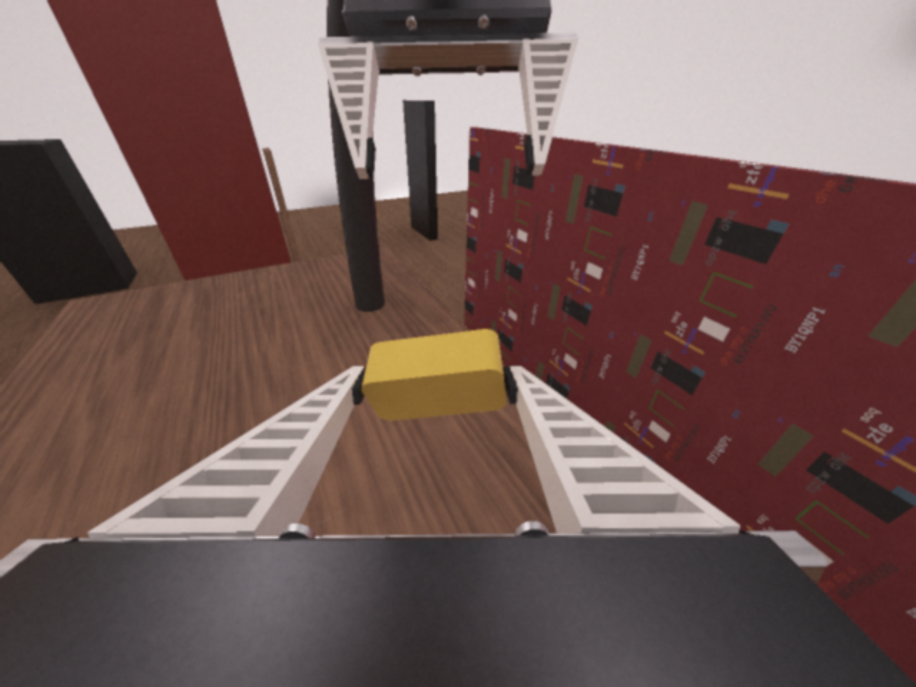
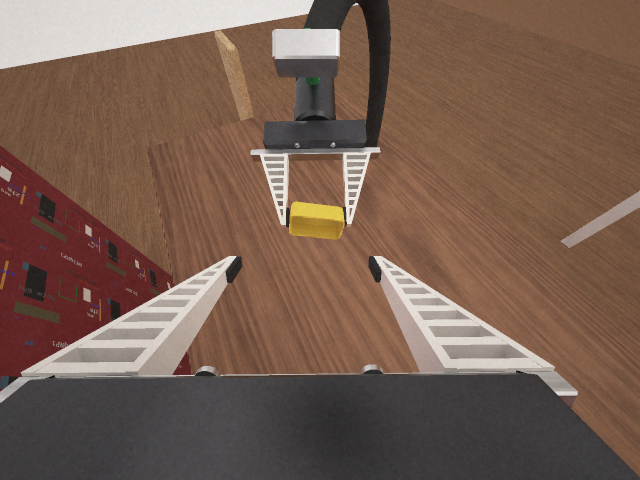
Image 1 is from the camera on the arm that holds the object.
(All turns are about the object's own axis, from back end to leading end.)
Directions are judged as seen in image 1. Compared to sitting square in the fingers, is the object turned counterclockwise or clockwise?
counterclockwise

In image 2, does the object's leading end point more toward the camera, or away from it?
toward

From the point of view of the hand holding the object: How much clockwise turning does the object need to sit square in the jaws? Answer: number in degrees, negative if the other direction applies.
10.1

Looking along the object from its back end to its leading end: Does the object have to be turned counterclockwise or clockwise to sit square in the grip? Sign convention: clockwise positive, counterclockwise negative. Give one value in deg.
10.1
